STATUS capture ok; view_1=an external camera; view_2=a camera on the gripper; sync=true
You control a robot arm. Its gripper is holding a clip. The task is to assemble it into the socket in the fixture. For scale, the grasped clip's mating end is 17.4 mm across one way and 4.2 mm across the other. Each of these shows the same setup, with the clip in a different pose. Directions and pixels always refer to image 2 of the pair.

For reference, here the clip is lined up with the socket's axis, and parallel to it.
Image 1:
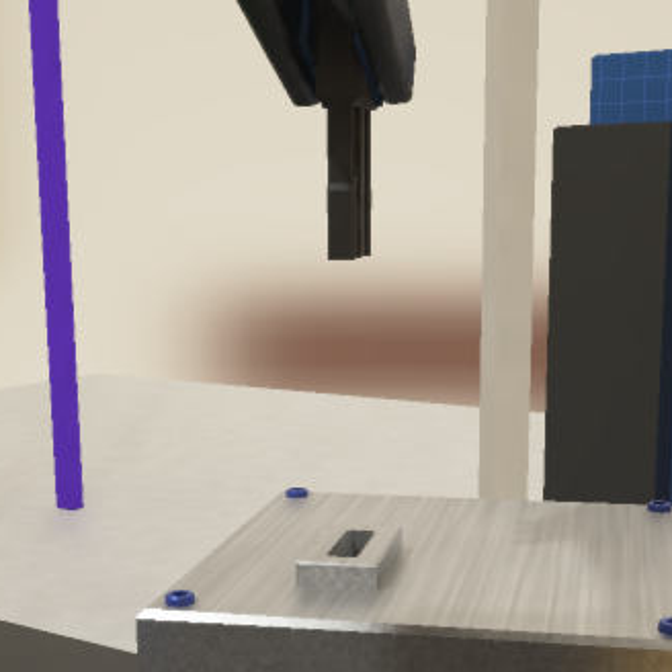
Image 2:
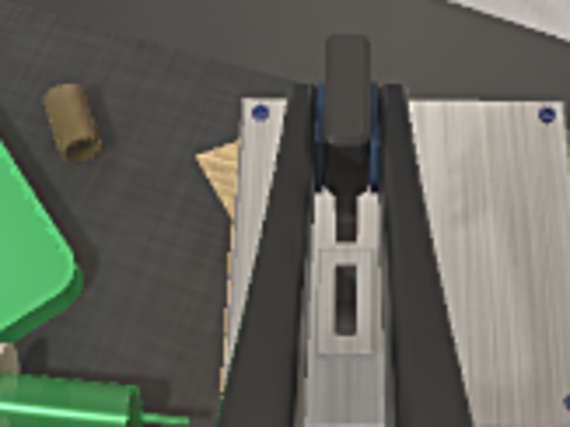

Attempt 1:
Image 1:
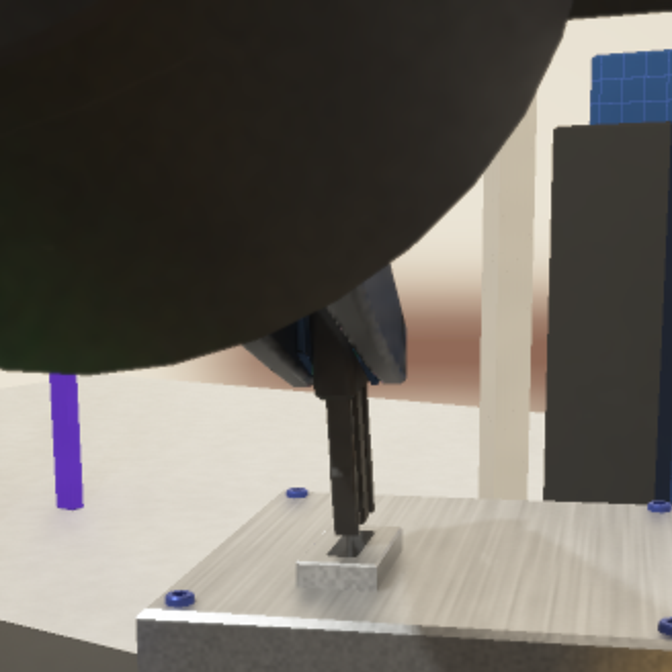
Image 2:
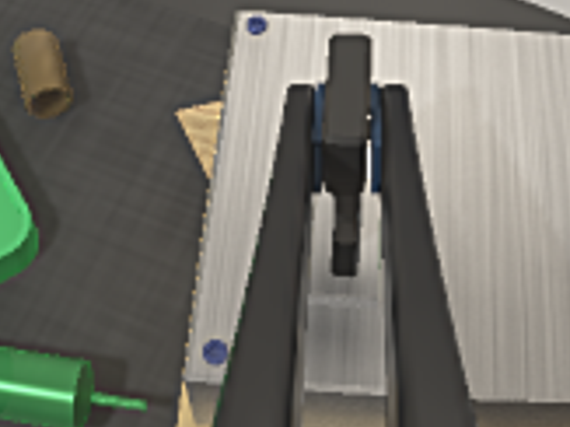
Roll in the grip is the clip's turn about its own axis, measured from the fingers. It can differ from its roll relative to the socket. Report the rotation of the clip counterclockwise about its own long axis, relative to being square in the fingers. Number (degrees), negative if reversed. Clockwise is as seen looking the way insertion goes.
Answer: -3
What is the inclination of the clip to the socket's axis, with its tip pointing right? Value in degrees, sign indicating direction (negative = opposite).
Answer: 2
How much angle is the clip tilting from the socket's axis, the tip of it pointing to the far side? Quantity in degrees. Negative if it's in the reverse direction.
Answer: 4
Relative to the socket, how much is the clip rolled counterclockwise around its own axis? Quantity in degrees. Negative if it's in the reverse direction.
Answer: 0
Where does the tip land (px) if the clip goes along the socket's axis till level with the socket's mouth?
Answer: (346, 212)
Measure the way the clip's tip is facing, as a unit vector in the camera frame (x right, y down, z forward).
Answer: [0.00, 0.54, 0.84]

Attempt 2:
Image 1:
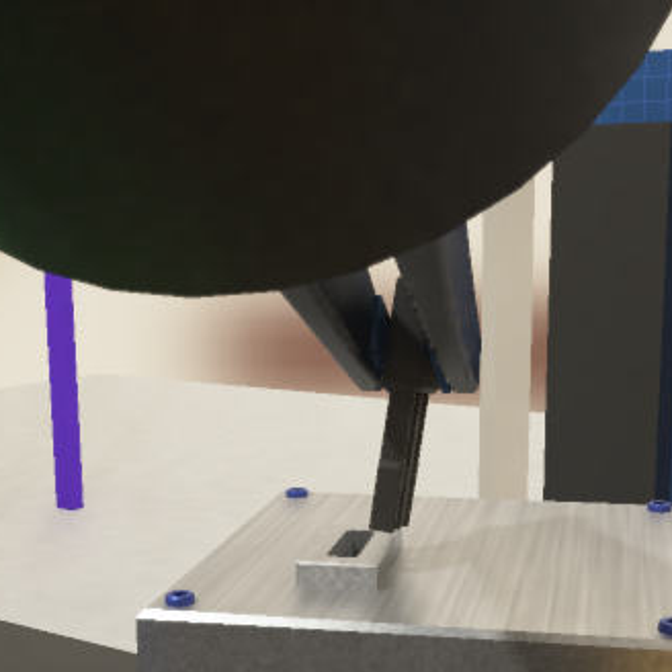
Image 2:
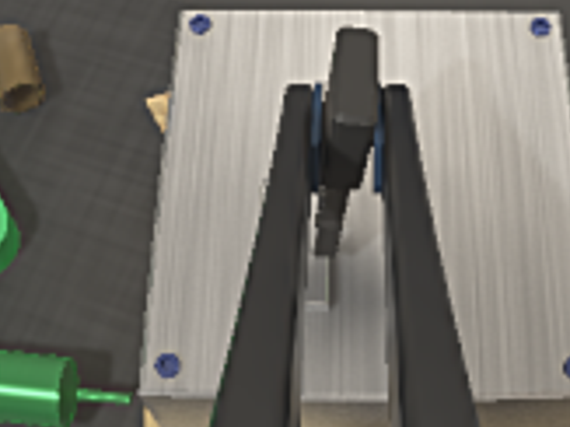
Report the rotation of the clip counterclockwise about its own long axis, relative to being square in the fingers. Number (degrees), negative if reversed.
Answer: -1
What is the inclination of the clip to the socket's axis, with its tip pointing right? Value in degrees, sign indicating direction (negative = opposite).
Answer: -8
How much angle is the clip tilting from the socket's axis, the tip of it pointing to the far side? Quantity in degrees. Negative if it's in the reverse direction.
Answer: -8
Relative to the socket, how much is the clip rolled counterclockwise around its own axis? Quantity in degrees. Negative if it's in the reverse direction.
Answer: -2
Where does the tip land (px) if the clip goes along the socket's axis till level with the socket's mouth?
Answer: (325, 228)
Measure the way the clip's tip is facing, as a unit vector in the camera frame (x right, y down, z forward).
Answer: [-0.13, 0.66, 0.74]

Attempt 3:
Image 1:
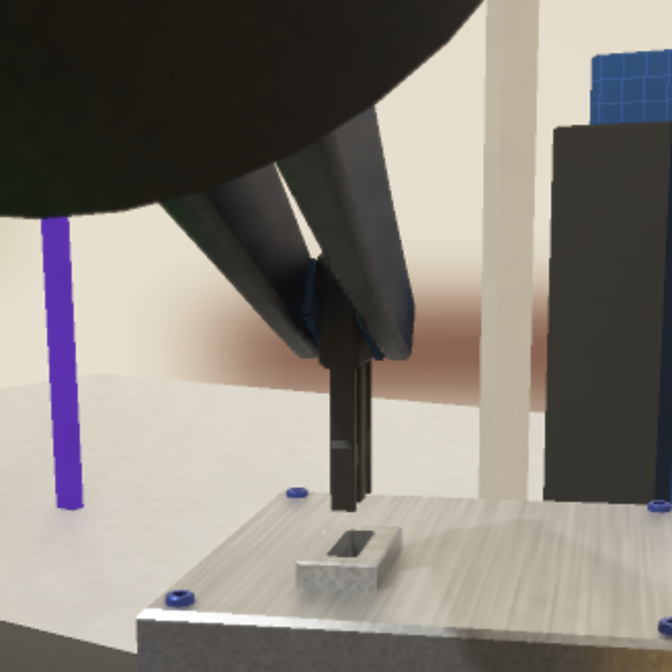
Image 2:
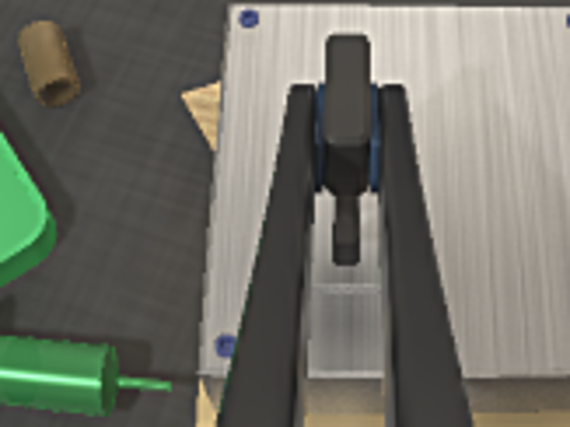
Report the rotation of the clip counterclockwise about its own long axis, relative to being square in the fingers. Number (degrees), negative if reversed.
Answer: 0
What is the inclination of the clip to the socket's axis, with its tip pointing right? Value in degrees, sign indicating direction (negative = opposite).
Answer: 0
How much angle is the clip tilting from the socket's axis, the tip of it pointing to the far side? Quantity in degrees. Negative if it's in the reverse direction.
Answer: 0
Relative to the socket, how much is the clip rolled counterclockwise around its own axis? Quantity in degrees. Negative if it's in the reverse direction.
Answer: 0
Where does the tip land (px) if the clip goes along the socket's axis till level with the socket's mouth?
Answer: (346, 223)
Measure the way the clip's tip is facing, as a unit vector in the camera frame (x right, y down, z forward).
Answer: [0.00, 0.54, 0.84]

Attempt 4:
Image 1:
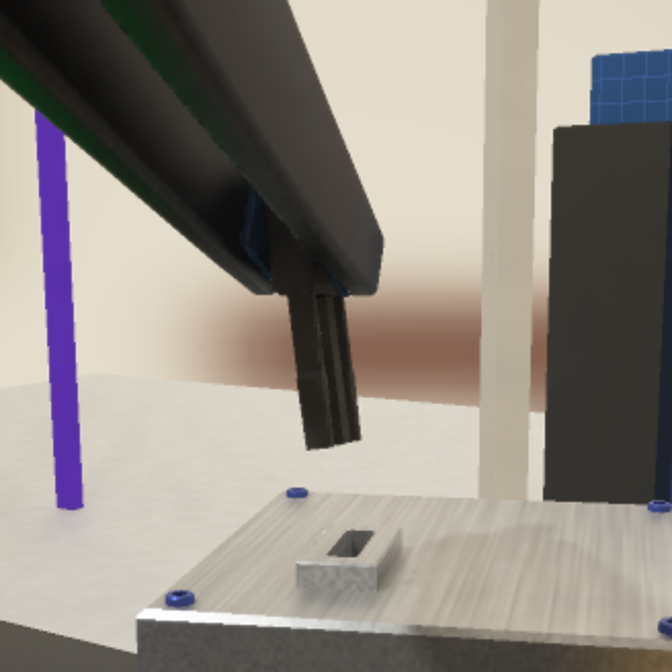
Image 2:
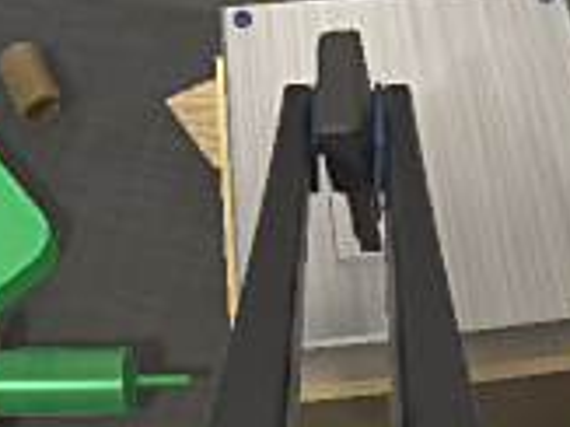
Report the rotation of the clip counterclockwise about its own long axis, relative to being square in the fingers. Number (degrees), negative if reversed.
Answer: 0
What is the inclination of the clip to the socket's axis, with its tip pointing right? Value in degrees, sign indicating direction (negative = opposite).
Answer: 9
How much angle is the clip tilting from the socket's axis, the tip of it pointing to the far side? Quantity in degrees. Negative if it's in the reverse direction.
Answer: -5
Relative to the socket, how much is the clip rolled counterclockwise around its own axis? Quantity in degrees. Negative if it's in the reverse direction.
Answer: -7
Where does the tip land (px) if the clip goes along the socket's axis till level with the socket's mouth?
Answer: (369, 258)
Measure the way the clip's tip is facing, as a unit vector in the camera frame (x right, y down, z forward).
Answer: [0.16, 0.62, 0.77]
